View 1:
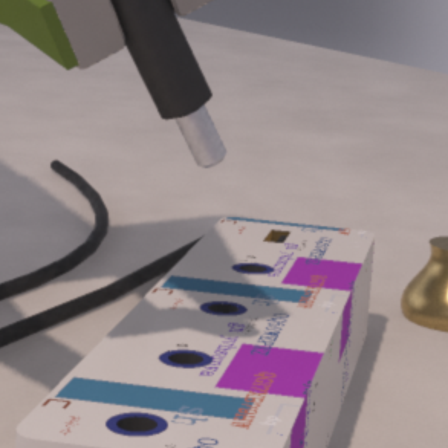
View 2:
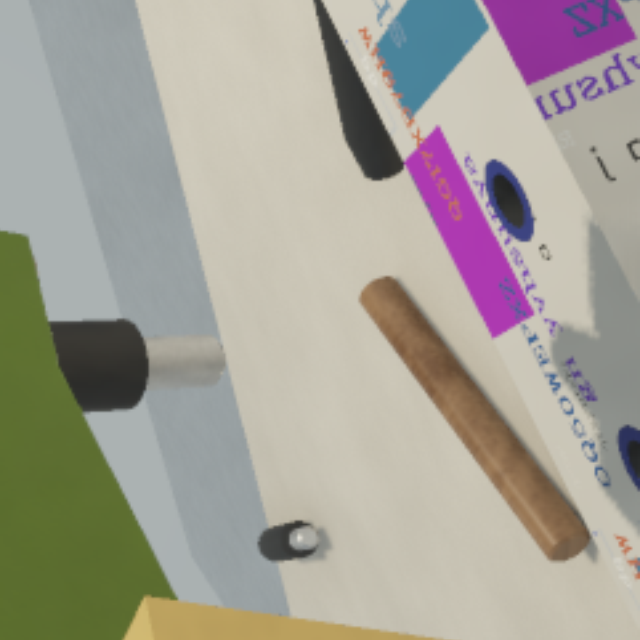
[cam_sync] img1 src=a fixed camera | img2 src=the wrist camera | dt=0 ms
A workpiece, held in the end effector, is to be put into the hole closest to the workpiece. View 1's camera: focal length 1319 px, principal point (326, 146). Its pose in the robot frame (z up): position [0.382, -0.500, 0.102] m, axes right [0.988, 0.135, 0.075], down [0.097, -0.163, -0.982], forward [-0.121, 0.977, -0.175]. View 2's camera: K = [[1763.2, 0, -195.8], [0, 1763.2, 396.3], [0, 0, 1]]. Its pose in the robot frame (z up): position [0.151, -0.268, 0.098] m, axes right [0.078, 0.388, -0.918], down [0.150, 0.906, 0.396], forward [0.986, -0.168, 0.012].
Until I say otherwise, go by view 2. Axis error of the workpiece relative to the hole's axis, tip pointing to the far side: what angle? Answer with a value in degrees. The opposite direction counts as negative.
+24
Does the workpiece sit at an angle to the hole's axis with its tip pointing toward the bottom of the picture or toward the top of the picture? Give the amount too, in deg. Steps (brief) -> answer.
Tip at (215, 360)
10 mm back along its center line: (132, 364)
If it were straight, that would be at (127, 397)
The difference has a component of 29.0 px toward the top of the picture
At about 9.65 px/mm, that's 29.0 / 9.65 = 3.0 mm
Its rear end leans asin(3.0 / 10) = 17° that way, so its tip points toward the bottom of the picture
Final answer: 17° down
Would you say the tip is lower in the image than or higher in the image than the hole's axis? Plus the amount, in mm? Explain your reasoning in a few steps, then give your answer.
Tip at (215, 360), hole at (508, 200)
Gap along the axis ≈ 34.0 mm
Pushed straight in, it lands at (515, 231)
Its miss has a component of 30.5 px toward the bottom of the picture
Scale that way ≈ 9.62 px/mm
Offset = 30.5 / 9.62 = 3.2 mm
Final answer: 3.2 mm lower
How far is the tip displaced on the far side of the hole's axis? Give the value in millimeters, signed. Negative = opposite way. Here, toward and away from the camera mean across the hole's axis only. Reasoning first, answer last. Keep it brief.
View 2: tip at (215, 360), hole at (508, 200)
View 1: tip at (213, 161), hole at (185, 358)
Let g be the gap along the axis, d the offset away from view 2's camera, and s the offset downward in view 2
s ≈ 3.2 mm
In view 2 it looks 32.3 mm out along the axis: 0.93 g + 0.37 d = 32.3
In view 1 it looks 2.7 mm across the axis (right is positive): 0.95 d + 0.32 s = 2.7
Solving: g = 34.0 mm, d = 1.8 mm
Final answer: +1.8
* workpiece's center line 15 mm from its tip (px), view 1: (176, 84)
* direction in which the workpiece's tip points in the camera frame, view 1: [0.38, 0.85, 0.36]
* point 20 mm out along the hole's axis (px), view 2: (331, 277)
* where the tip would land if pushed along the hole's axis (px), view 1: (202, 354)
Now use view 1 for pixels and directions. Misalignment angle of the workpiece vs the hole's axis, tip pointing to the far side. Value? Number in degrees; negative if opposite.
+11
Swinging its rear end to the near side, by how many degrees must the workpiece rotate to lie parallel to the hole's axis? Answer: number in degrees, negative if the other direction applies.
-11
